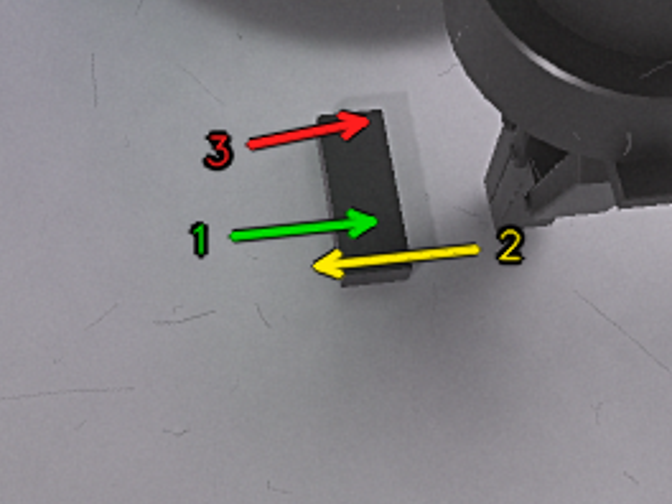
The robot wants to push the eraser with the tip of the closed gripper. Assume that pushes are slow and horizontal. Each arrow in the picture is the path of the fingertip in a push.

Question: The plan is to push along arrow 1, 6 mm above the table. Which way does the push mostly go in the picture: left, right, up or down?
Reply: right

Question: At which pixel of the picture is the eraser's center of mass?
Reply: (361, 196)

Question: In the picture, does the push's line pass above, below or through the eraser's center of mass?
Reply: Below it

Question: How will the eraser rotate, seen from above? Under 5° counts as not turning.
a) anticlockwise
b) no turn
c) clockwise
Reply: a
